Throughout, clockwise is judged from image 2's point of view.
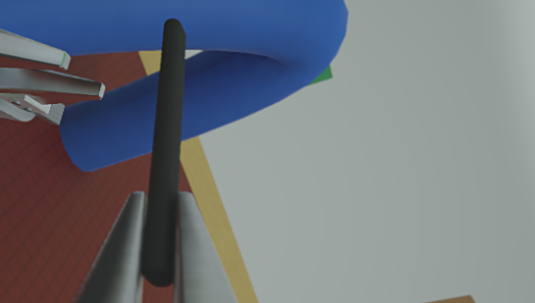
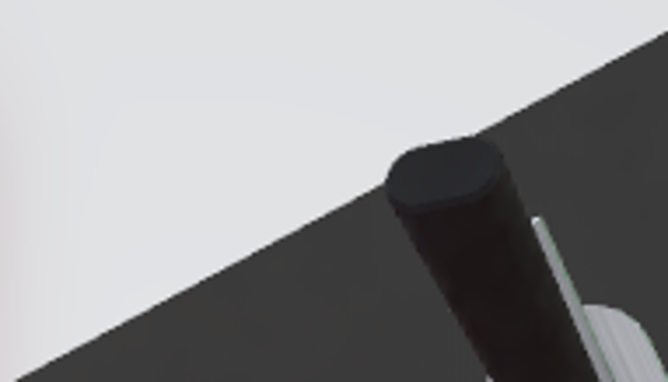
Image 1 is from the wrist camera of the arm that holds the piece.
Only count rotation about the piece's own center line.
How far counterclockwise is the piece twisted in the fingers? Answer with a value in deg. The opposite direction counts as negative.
-21
